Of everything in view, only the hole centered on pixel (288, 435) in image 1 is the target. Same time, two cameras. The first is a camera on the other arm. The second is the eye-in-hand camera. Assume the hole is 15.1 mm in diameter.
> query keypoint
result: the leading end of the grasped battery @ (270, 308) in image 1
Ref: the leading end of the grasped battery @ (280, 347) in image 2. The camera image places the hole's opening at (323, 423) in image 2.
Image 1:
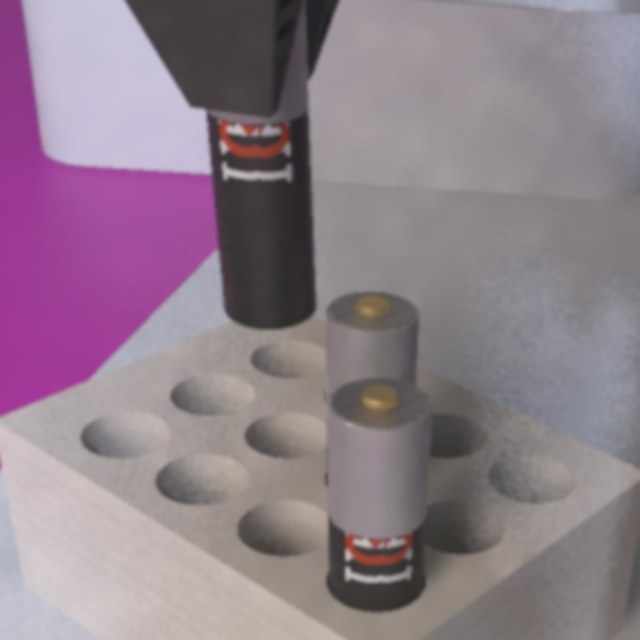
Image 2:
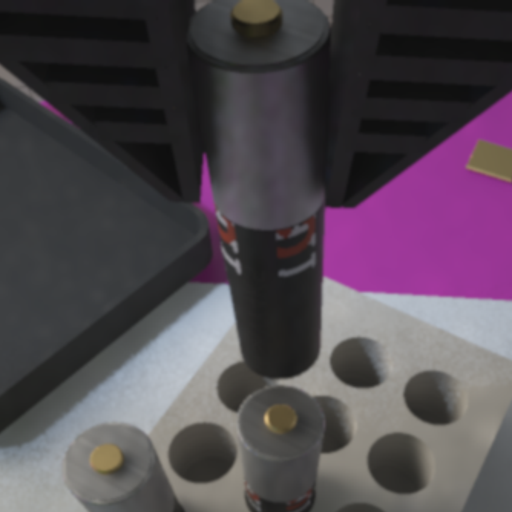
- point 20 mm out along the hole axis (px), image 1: (285, 332)
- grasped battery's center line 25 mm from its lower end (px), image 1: (260, 153)
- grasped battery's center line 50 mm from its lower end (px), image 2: (257, 25)
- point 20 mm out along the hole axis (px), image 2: (330, 373)
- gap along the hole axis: 29.0 mm
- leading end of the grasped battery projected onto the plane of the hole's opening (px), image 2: (280, 426)
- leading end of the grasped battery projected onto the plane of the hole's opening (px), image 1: (276, 465)
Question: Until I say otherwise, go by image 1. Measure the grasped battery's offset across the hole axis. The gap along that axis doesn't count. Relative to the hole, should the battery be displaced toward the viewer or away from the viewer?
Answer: Away from the viewer
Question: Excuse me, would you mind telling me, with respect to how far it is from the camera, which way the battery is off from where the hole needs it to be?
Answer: Too near the camera
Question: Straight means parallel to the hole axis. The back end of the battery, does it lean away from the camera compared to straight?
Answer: No
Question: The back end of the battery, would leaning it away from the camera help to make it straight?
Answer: Yes
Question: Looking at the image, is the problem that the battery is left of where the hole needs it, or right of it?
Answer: It's left of it.
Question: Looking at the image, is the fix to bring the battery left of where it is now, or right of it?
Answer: The fix is to bring it right.
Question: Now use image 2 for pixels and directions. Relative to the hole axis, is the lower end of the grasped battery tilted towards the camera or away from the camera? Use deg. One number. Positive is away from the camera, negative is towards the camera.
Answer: 0
